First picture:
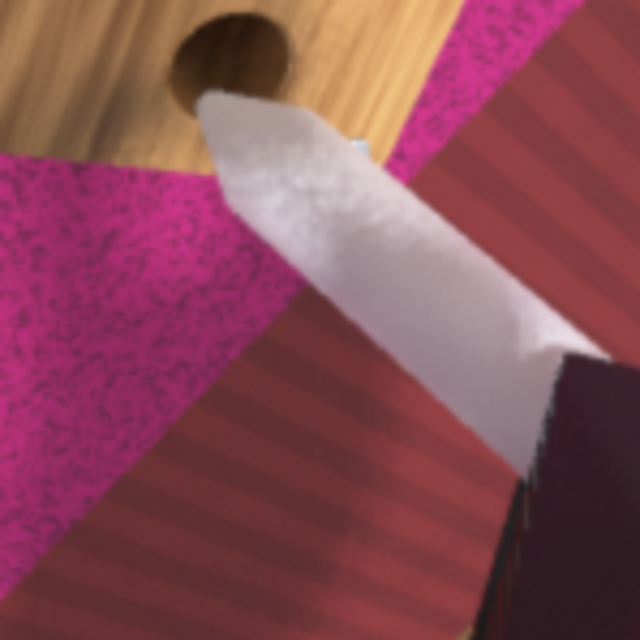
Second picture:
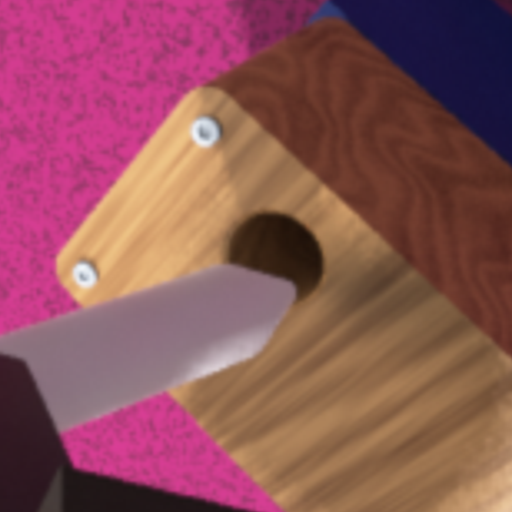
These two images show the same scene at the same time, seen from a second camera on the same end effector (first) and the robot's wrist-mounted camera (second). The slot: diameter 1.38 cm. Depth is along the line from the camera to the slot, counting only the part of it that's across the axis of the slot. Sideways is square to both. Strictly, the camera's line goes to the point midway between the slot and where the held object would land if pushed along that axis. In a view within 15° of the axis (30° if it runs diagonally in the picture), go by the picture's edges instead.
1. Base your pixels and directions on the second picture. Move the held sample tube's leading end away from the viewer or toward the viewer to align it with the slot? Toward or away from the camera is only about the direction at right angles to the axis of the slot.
Away

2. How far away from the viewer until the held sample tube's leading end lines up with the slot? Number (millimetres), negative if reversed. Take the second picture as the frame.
+1.4

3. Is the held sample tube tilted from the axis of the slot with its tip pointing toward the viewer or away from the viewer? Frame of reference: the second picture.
Toward

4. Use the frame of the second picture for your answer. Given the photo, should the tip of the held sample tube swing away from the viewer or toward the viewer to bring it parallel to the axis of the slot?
Away

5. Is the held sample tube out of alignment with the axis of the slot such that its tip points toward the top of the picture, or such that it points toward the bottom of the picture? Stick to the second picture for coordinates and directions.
Down

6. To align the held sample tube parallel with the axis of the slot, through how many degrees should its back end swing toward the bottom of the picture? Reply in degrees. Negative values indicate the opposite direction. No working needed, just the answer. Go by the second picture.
+14

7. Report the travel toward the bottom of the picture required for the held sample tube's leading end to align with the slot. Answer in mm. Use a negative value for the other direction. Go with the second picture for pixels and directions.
-4.3

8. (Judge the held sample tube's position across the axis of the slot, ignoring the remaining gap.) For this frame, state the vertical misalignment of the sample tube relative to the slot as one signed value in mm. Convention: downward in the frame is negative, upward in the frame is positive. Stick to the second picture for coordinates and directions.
-4.3 mm
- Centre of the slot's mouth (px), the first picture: (232,72)
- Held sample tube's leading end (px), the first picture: (208,104)
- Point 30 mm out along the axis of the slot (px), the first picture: (344,246)
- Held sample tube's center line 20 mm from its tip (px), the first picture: (328,209)
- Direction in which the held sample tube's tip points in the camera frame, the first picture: [-0.65, -0.60, 0.47]
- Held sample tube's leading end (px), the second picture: (286,291)
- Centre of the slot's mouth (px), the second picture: (272,261)
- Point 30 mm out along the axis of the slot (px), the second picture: (169,348)
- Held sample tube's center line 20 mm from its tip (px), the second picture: (185,328)
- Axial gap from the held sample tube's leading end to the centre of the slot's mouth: 5.1 mm
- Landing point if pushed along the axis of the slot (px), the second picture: (301,277)
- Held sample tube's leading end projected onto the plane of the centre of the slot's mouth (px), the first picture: (191,77)

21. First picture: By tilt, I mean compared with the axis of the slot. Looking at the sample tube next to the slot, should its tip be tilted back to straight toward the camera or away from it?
Its tip should be tilted back away from the camera.

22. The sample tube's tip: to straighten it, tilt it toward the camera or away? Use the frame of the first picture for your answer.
Away, by 8°.

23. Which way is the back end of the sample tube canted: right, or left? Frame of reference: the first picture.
It's canted right.

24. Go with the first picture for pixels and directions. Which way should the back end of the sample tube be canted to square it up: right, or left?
It should be canted left.
